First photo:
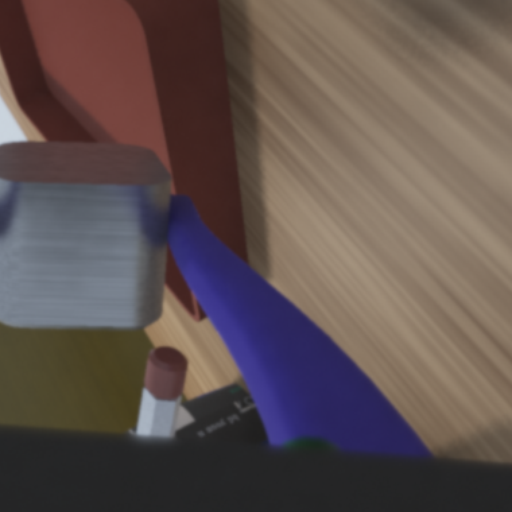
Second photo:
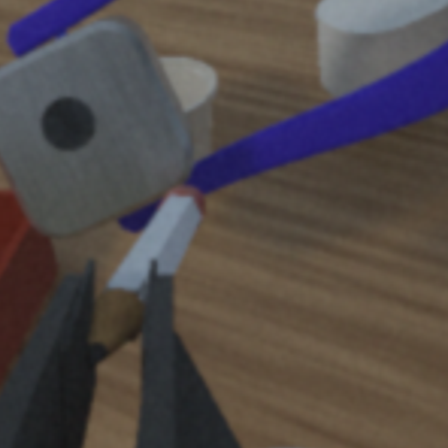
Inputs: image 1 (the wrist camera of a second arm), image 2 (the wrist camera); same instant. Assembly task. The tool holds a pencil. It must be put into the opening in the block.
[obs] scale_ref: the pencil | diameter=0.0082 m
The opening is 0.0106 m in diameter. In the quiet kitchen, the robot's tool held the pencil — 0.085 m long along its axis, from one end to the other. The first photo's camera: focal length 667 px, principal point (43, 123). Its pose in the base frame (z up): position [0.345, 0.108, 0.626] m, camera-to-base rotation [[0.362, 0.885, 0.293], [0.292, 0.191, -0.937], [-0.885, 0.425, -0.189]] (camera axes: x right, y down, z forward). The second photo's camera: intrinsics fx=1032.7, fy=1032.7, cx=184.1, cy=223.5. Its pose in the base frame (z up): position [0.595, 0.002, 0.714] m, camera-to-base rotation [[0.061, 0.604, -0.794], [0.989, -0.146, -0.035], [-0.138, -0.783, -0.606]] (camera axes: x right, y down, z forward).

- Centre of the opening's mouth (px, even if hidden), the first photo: (58, 288)
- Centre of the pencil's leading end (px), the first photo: (169, 355)
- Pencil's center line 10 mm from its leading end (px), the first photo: (162, 395)
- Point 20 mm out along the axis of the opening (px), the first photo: (55, 369)
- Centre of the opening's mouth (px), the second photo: (68, 124)
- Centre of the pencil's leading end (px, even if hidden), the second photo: (185, 205)
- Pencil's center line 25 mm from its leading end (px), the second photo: (166, 236)
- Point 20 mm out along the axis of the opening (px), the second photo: (55, 140)
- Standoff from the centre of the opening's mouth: 7 mm
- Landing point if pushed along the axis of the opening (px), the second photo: (185, 197)
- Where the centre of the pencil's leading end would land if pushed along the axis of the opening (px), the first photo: (171, 322)
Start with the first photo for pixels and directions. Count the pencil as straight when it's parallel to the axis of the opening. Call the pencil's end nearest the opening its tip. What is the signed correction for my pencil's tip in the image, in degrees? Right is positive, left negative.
-4°
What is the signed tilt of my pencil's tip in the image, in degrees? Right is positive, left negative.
4°
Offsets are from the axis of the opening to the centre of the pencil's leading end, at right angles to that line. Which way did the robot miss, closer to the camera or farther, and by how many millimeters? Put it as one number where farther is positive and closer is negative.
-11 mm
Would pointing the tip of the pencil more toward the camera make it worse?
Yes
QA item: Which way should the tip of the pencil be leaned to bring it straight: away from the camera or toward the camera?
The tip should be leaned 6° away from the camera.
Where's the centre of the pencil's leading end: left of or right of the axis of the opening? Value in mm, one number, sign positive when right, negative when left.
24
